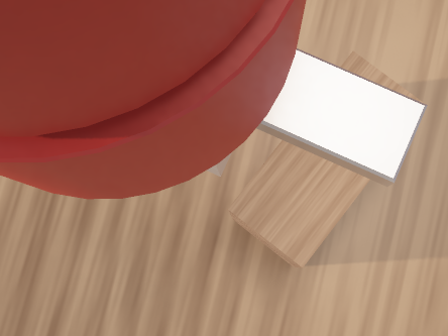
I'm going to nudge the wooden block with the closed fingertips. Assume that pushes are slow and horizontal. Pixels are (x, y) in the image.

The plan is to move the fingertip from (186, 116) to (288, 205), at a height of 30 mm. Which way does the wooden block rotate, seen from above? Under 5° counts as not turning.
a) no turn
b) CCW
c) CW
b
